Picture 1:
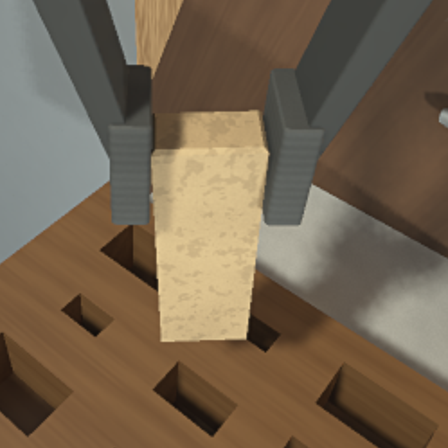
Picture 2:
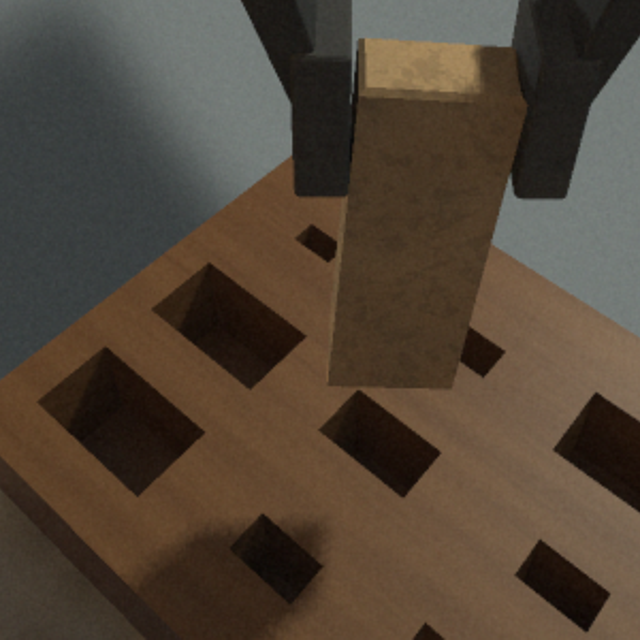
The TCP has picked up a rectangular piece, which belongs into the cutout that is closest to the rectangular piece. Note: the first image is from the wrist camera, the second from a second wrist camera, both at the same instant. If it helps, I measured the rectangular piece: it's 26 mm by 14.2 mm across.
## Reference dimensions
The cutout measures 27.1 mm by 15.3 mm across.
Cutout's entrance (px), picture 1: [194, 397]
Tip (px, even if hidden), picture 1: [202, 321]
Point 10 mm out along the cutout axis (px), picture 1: [196, 383]
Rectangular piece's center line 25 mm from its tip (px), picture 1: [203, 275]
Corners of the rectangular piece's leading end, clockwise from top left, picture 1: [164, 306], [238, 304], [242, 337], [164, 340]
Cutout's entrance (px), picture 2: [379, 441]
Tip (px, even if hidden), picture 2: [388, 361]
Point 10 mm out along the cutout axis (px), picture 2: [381, 421]
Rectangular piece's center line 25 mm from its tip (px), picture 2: [401, 289]
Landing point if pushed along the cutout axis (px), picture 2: [380, 455]
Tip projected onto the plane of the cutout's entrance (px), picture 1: [194, 387]
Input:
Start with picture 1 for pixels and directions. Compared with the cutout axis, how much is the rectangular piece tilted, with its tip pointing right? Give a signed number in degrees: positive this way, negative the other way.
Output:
3
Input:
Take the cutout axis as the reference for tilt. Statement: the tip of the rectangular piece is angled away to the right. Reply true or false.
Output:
true
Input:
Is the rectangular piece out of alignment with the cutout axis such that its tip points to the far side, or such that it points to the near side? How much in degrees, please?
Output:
2 deg to the far side
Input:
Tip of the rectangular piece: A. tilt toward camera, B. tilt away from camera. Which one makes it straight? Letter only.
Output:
A
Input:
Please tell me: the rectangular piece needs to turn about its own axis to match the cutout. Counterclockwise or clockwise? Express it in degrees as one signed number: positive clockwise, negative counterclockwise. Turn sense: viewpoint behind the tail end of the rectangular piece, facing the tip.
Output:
41
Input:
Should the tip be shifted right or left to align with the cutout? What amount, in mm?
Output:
0.6 mm right
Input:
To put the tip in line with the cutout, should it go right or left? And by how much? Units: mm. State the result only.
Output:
0.6 mm right
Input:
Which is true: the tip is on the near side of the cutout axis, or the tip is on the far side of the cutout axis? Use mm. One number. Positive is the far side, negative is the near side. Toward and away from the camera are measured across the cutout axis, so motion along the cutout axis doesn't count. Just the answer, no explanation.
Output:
3.8
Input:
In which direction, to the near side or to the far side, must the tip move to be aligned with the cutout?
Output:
Near side
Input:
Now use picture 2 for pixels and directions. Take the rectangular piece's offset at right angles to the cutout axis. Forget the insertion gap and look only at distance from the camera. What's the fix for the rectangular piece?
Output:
Move it away from the camera.
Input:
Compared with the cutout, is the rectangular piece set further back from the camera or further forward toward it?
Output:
Further forward
